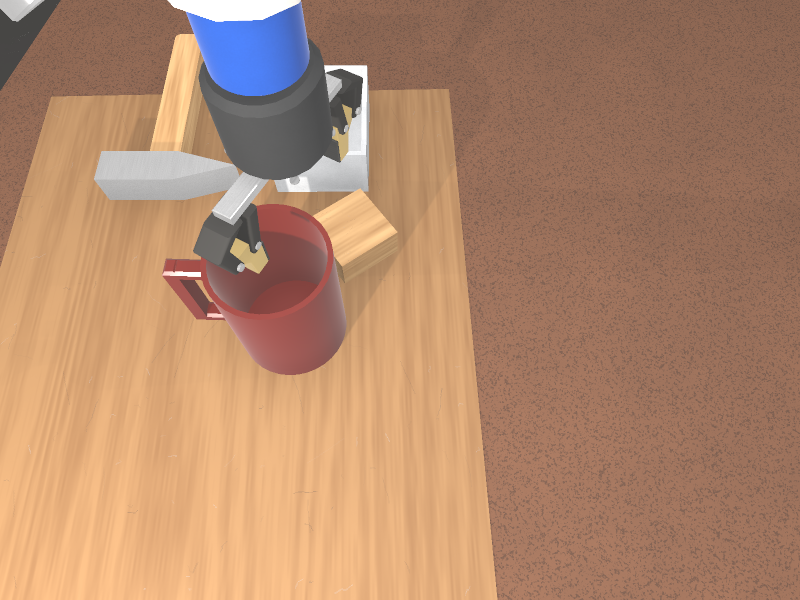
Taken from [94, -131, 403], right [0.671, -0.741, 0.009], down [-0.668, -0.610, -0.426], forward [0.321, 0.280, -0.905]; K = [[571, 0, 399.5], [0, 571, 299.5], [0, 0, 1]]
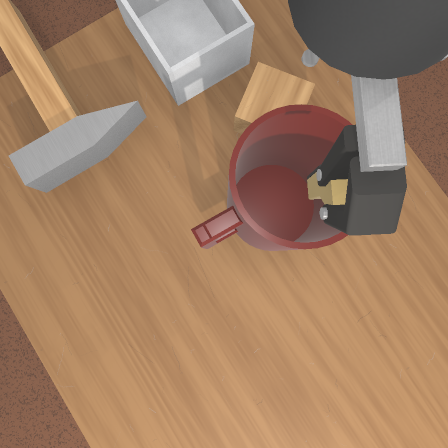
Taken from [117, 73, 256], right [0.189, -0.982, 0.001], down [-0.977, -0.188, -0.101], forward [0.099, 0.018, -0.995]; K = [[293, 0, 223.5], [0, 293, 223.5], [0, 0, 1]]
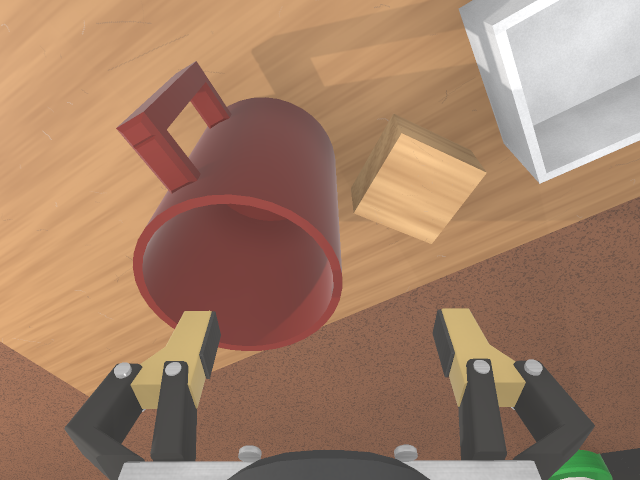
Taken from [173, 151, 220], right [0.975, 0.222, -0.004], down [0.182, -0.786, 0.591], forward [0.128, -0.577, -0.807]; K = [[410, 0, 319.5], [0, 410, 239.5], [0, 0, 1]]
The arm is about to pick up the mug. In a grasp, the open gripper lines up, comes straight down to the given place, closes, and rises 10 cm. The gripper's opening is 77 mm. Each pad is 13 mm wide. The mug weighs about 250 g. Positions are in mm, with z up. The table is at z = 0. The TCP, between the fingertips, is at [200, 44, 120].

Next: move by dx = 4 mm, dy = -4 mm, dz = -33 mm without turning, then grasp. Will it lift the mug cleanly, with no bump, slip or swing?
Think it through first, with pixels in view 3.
Open fingertips: [243, 272] and [423, 271]
Their height above the table: 86 mm
Way in: clear.
The fingers overlap it by 17 mm from their tips.
Width at the pads: 5 mm
Once gripped, the pads press on it head-on.
Weight: about 250 g
Center of mass: [251, 195], 42 mm horizontally from the middle of where it's gripped
The pads can hold that.
Answer: Yes.

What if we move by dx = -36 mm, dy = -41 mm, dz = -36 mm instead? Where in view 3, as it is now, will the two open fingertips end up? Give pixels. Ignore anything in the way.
[151, 311] and [313, 310]

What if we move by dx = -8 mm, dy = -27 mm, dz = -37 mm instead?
[212, 299] and [378, 297]
